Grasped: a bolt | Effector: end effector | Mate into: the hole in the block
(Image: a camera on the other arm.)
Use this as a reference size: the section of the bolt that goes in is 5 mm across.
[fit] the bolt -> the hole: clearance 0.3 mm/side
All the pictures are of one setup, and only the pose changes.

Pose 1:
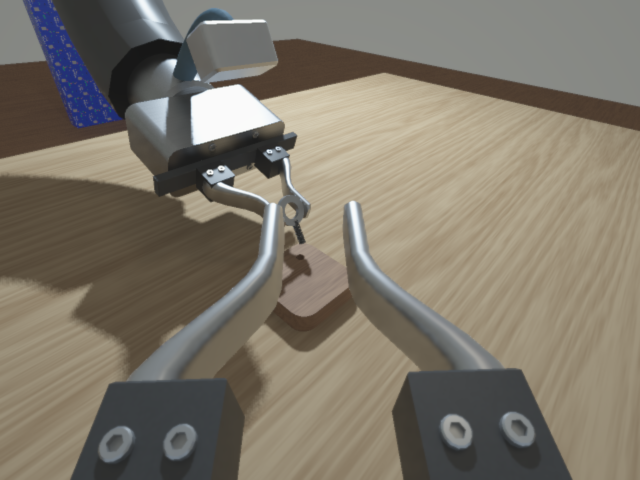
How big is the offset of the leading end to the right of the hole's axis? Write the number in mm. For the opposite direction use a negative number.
+1.3

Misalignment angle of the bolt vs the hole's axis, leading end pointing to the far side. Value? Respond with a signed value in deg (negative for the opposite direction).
-20

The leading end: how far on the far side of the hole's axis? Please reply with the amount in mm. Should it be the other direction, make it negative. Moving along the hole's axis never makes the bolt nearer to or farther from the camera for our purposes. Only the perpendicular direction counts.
+0.8

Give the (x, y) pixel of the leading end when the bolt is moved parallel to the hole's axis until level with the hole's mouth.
[302, 256]

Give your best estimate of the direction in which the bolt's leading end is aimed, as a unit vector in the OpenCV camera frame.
[0.32, 0.90, 0.30]

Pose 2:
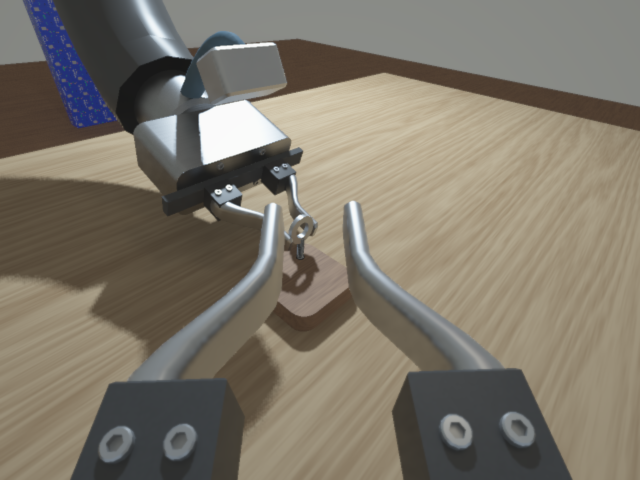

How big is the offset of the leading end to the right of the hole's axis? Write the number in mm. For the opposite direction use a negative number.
0.0

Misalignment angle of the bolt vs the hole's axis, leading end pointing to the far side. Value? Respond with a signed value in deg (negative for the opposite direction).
0

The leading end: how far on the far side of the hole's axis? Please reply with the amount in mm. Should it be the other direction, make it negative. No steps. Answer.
0.0

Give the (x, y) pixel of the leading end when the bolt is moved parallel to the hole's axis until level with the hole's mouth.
[300, 257]

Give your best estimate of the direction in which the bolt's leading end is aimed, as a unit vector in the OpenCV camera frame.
[-0.05, 0.79, 0.61]

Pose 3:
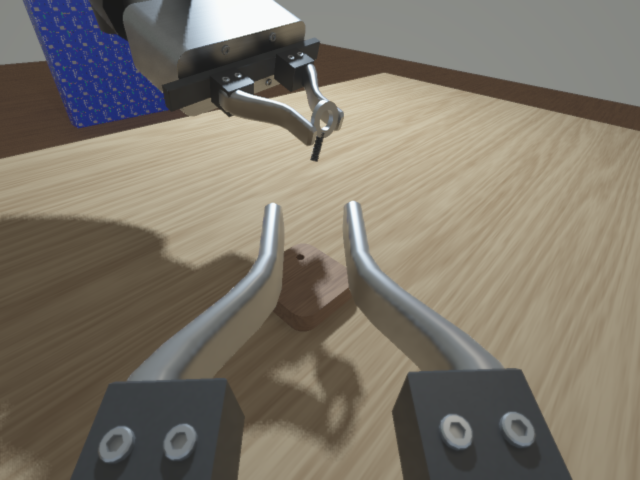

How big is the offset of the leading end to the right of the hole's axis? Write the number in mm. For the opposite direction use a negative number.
+6.2

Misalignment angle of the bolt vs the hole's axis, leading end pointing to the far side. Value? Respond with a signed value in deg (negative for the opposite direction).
-14

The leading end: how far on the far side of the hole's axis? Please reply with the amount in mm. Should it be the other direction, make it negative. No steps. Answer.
+6.9

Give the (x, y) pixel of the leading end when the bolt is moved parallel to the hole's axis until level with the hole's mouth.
[309, 250]

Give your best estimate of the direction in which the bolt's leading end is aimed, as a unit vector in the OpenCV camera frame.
[-0.26, 0.89, 0.38]

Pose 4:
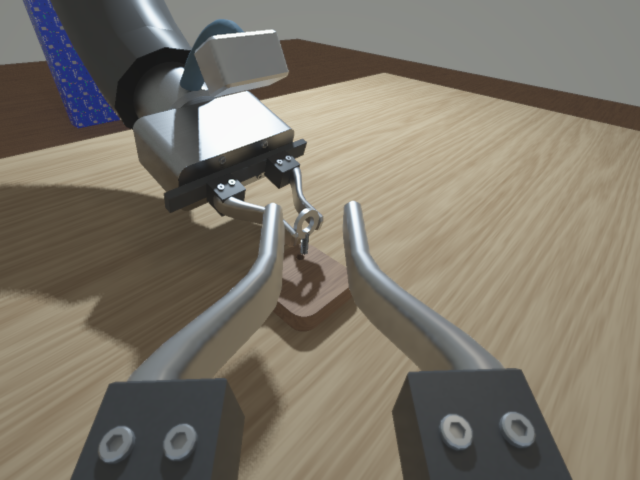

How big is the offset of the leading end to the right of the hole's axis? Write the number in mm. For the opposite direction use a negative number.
+2.5

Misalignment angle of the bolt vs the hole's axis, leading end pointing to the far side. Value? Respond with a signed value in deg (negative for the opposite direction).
-2

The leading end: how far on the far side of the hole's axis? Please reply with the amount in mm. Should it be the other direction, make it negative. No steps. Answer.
-2.6

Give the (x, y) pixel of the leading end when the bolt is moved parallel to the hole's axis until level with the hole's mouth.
[303, 259]

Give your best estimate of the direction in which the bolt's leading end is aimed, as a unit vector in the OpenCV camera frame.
[-0.08, 0.81, 0.59]
